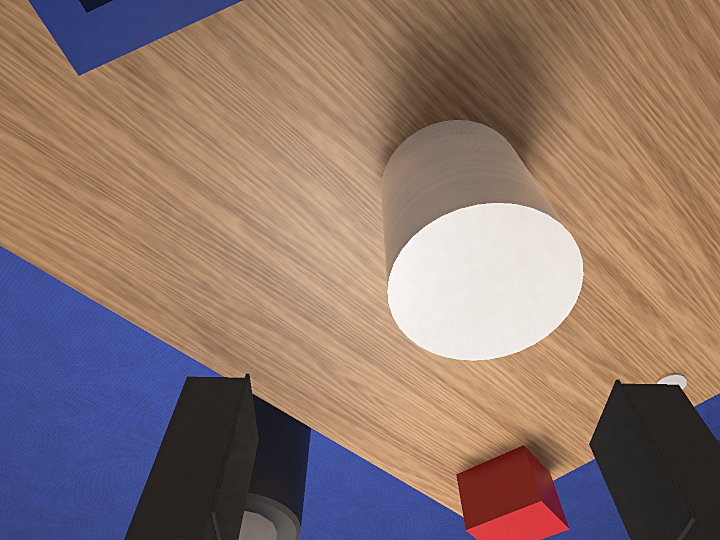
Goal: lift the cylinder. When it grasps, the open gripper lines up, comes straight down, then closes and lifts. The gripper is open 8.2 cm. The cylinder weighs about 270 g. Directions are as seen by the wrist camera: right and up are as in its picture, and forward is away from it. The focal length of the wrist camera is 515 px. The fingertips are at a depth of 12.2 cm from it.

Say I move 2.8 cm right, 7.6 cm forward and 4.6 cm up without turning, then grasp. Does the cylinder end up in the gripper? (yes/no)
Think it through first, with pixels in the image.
Open fingertips: [367, 233] and [580, 237]
Their height above the table: 5.7 cm
Way in: clear.
The fingers overlap it by 2.5 cm from their tips.
Width at the pads: 6.7 cm
Once gripped, the pads press on it head-on.
Weight: about 270 g
Center of mass: [464, 231], 0.8 cm horizontally from the middle of where it's gripped
The pads can hold that.
Answer: yes
